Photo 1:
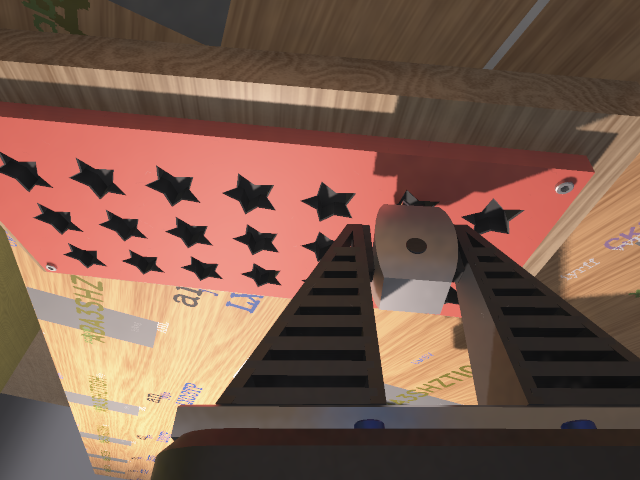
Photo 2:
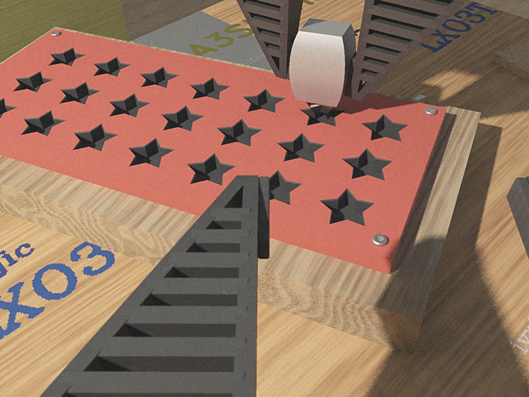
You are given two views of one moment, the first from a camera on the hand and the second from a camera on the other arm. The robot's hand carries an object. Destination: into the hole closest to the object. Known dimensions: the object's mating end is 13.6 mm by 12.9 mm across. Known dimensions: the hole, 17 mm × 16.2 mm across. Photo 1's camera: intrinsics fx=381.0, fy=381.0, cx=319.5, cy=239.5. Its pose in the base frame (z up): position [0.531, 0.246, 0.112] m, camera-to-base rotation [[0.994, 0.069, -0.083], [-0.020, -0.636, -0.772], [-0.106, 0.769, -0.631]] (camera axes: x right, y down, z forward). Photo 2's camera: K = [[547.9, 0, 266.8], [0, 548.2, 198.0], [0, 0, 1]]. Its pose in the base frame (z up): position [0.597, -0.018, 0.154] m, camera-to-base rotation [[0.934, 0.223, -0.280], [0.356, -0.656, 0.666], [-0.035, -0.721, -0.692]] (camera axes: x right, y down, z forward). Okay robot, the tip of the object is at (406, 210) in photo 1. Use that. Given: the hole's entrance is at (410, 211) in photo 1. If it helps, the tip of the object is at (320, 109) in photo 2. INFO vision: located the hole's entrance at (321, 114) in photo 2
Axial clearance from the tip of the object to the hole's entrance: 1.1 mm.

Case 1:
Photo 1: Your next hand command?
Tilt the object's rear end 5 degrees farther from the camera, pivoting on its leading end. Twist it 4 degrees clockwise, as seen from its rear end. Shift the object 0.9 mm right and 2.1 mm farther from the camera. Then push it straight in.
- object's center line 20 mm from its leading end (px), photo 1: (410, 257)
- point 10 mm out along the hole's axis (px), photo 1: (411, 235)
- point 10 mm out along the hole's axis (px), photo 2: (322, 93)
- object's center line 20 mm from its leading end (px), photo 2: (323, 62)
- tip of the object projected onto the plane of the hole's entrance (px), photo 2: (320, 111)
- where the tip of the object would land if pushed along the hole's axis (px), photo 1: (406, 207)
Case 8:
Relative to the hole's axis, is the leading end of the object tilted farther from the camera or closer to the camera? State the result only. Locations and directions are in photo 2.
closer
